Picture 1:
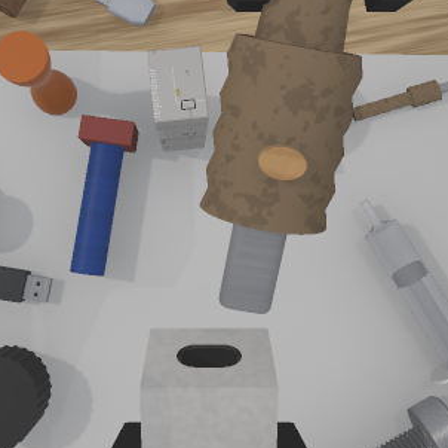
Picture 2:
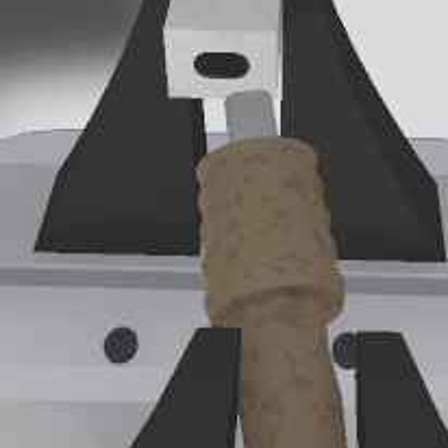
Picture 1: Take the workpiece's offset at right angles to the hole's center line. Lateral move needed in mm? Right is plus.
-3.4 mm
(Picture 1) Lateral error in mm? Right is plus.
3.4 mm
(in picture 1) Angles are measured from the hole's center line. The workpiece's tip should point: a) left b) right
b
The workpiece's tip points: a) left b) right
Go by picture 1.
a
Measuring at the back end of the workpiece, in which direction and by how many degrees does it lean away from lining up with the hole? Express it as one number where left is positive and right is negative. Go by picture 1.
-10°
